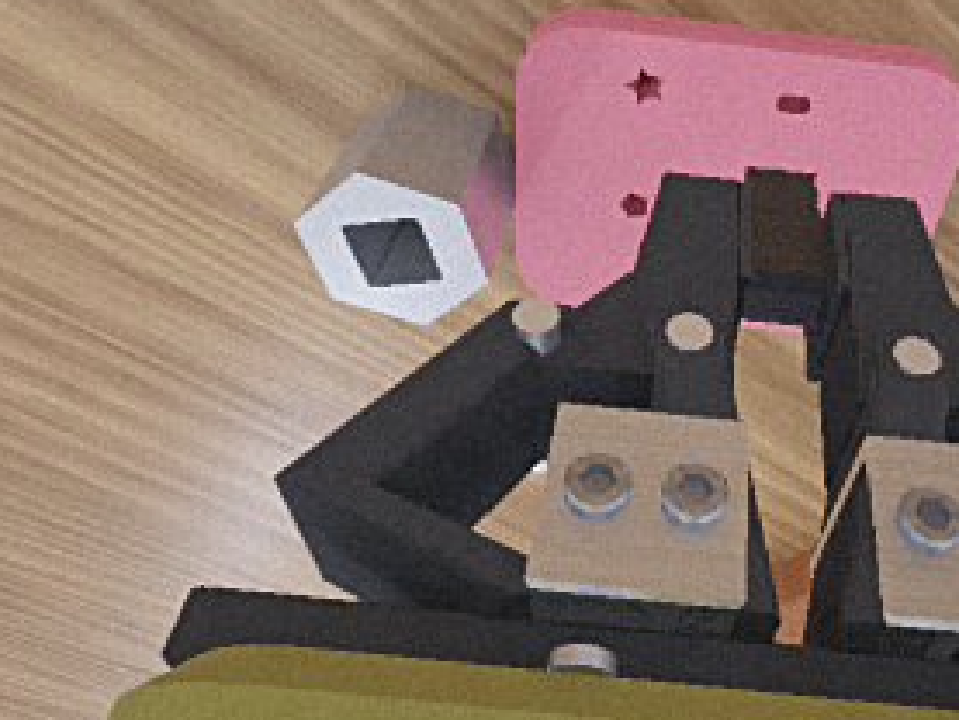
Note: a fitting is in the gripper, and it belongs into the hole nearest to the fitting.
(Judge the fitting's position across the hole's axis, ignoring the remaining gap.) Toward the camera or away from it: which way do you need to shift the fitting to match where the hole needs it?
Away

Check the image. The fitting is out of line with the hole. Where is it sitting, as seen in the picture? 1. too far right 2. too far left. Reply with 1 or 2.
2
